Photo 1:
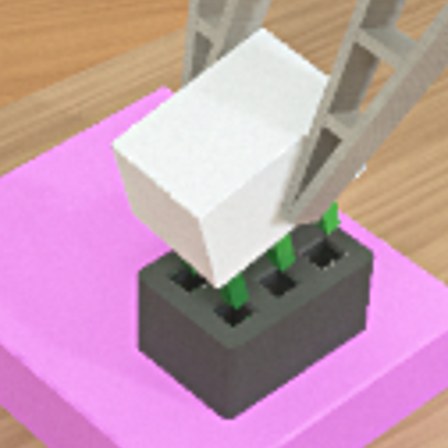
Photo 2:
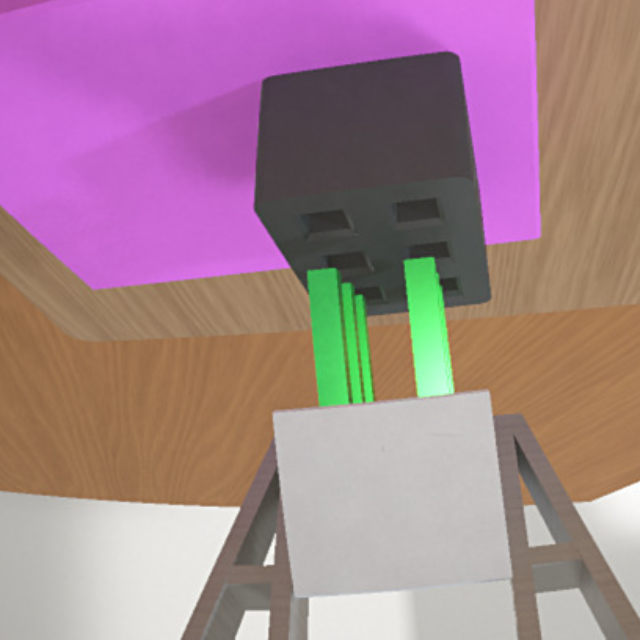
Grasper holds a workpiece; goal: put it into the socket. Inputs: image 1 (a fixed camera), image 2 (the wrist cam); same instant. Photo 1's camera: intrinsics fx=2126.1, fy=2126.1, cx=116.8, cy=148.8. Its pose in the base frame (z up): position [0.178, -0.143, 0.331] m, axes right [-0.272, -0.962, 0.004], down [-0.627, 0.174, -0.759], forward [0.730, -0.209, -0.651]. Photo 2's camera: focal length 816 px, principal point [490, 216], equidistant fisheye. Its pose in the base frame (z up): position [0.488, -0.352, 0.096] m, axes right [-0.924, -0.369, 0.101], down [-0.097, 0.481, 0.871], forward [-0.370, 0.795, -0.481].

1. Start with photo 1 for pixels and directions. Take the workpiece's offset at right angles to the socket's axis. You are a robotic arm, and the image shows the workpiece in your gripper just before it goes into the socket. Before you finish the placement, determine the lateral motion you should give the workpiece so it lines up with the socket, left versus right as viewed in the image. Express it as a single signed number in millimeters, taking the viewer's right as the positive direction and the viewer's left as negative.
-0.7 mm
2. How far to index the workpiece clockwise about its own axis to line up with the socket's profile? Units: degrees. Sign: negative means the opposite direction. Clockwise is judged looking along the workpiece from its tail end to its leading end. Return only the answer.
-3
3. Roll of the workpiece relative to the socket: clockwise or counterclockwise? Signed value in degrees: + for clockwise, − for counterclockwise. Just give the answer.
3
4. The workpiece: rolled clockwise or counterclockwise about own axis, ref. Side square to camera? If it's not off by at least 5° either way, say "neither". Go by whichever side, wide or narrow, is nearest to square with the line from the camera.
counterclockwise
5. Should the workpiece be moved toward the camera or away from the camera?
toward the camera
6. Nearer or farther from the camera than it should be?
farther
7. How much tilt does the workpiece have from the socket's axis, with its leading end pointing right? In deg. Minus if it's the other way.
10
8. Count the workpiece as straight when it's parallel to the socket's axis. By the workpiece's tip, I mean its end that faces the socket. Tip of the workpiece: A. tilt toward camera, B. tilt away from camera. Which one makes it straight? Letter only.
A
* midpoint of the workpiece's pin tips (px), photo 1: [261, 244]
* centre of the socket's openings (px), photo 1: [256, 264]
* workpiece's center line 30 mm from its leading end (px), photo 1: [238, 149]
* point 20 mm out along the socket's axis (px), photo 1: [261, 187]
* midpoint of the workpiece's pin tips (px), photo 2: [382, 281]
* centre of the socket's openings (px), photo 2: [386, 260]
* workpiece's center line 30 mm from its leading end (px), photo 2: [406, 498]
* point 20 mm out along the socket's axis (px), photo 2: [394, 395]
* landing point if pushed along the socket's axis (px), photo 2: [381, 255]
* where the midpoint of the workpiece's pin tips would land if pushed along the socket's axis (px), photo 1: [260, 259]
